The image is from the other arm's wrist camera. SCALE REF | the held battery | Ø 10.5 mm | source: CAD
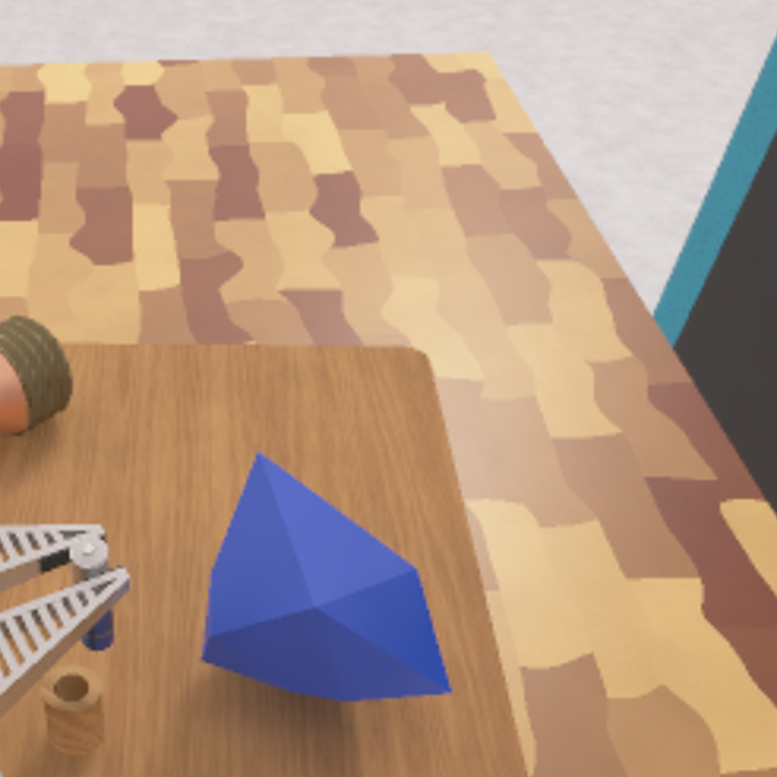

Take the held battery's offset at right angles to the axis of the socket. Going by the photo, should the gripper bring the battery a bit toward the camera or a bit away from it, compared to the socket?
A bit toward the camera, 9.2 mm.
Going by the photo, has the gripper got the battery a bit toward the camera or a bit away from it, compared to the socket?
A bit away from the camera, 9.2 mm.
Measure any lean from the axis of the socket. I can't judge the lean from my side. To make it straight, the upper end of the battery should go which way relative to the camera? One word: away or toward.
away
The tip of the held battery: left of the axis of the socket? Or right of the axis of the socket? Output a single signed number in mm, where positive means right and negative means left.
9.6
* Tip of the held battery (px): x=97, y=637
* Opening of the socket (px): x=71, y=687
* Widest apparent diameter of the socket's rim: 36 px
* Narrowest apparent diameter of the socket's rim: 27 px
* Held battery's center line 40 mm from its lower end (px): x=89, y=560
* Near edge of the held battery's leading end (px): x=99, y=651
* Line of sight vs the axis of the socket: 40 degrees
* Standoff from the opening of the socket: 11.9 mm
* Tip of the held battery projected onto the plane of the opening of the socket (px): x=99, y=662
